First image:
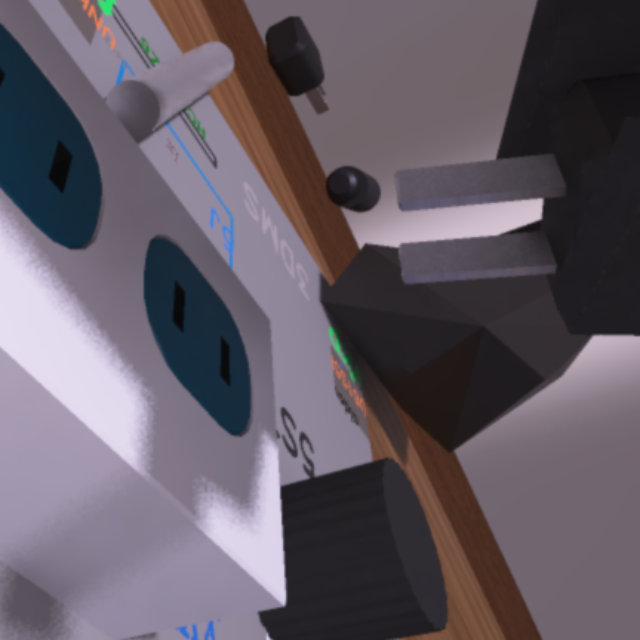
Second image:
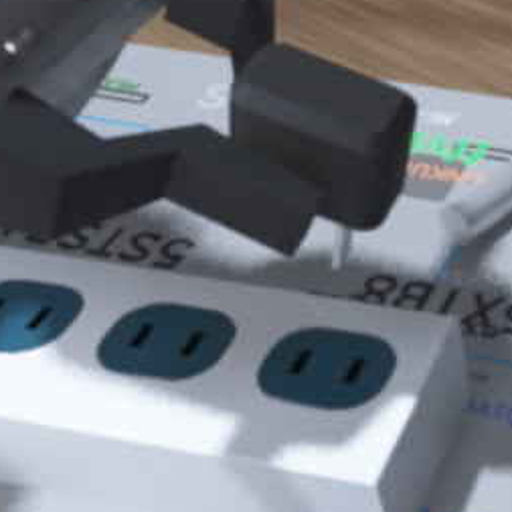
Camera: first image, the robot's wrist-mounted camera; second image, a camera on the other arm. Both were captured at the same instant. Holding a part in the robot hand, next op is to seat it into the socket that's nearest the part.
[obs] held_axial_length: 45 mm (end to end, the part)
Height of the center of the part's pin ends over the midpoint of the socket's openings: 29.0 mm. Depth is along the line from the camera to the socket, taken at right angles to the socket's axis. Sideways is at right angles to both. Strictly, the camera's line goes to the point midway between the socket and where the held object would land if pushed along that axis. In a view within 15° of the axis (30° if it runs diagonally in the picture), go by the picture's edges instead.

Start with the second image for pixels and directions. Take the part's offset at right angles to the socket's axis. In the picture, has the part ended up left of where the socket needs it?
No
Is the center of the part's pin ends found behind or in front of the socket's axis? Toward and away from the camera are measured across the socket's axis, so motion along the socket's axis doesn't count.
behind
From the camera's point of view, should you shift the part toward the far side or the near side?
The near side
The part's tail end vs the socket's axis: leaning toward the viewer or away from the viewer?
toward
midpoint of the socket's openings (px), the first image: [202, 334]
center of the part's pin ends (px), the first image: [398, 228]
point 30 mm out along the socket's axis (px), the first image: [413, 257]
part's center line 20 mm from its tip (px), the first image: [566, 213]
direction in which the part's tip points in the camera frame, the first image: [-0.97, 0.09, 0.24]
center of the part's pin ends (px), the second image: [311, 248]
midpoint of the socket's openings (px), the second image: [327, 366]
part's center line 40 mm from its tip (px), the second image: [325, 106]
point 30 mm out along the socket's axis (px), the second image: [297, 263]
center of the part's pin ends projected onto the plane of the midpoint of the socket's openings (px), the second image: [339, 347]
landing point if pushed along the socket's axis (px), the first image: [203, 302]
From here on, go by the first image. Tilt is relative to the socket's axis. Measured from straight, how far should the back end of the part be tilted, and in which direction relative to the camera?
10°, toward the camera
